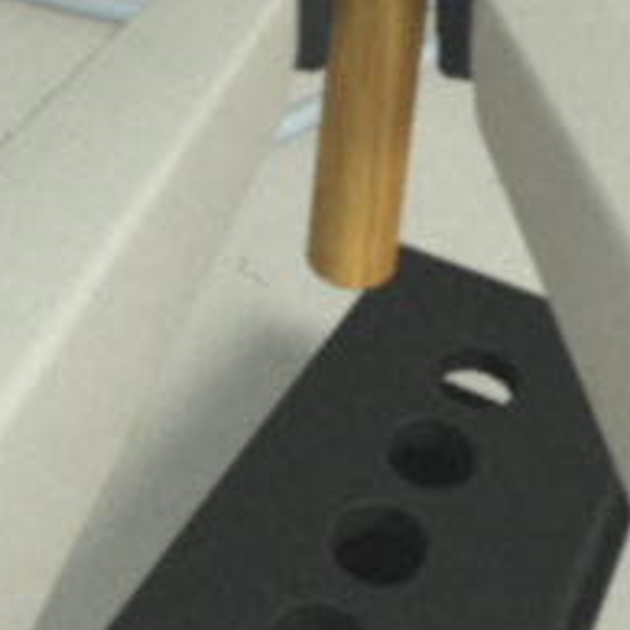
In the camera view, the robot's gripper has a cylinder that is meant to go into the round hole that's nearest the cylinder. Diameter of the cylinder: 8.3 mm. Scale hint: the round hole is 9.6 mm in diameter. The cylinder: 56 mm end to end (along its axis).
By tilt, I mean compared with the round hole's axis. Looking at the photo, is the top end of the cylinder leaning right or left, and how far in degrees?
Right, 3°
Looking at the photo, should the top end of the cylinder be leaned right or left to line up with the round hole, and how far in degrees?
Left, 3°
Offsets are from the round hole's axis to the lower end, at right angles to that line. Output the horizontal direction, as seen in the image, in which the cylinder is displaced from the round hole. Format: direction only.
left
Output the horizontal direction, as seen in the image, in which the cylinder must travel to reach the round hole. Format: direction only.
right
